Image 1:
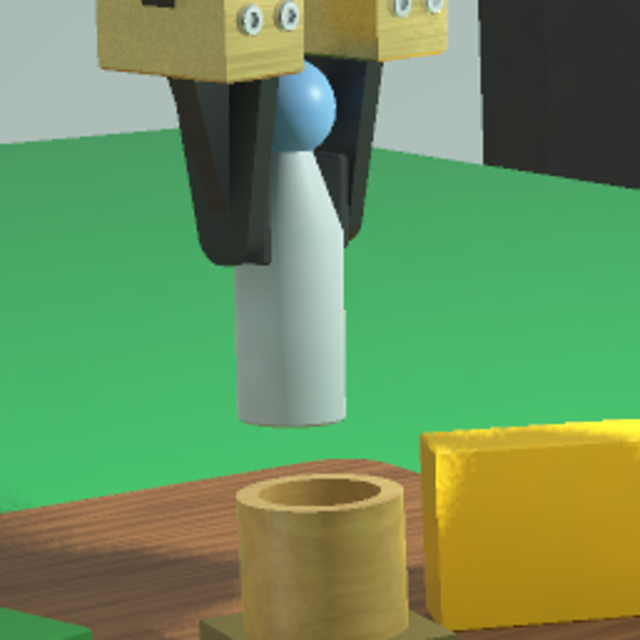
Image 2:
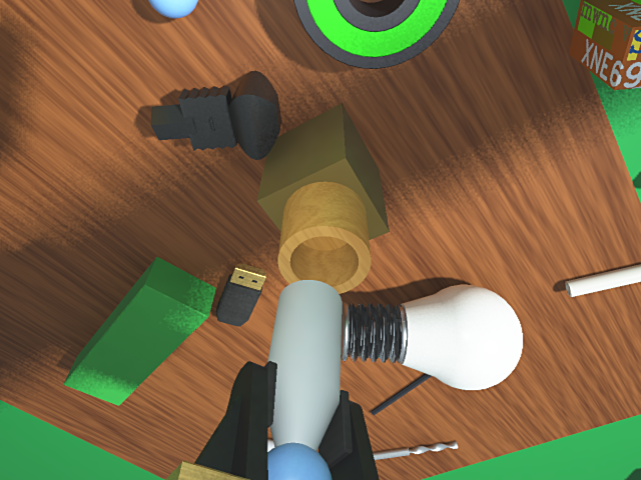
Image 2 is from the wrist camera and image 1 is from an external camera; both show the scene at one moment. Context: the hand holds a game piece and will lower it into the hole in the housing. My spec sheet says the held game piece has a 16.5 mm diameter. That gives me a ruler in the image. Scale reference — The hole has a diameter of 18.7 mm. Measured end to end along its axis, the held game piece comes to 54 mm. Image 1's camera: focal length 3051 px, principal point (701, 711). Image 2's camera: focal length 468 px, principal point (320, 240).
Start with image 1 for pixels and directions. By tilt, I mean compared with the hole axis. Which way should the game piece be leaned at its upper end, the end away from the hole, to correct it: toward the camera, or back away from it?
Toward the camera
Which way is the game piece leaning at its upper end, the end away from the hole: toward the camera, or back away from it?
Back away from it
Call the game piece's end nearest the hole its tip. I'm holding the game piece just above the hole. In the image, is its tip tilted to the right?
No
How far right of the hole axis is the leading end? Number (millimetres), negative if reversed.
-3.7
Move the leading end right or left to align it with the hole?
right
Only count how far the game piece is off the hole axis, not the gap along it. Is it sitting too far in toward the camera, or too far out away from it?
Too far out away from it
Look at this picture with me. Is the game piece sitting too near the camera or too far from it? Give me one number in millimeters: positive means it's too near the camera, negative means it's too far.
-4.0 mm
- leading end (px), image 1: (291, 419)
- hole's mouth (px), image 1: (319, 492)
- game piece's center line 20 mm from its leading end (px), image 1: (289, 288)
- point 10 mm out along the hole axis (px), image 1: (316, 428)
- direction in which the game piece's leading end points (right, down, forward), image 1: [-0.02, 0.97, 0.26]
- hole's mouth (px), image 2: (324, 263)
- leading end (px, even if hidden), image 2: (310, 301)
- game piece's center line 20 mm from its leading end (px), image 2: (304, 364)
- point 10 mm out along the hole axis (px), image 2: (324, 289)
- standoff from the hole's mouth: 10.7 mm
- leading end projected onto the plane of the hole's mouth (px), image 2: (311, 273)
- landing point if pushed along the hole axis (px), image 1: (295, 487)
